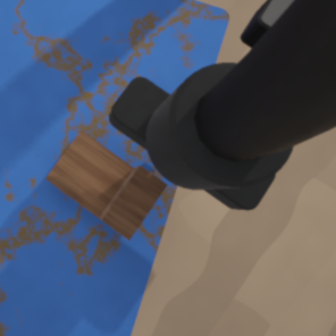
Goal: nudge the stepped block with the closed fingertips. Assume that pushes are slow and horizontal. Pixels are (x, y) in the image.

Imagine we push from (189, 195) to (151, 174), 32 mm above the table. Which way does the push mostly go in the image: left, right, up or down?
left

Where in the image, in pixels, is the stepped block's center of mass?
(115, 191)

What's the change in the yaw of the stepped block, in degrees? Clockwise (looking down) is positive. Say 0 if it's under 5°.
-18
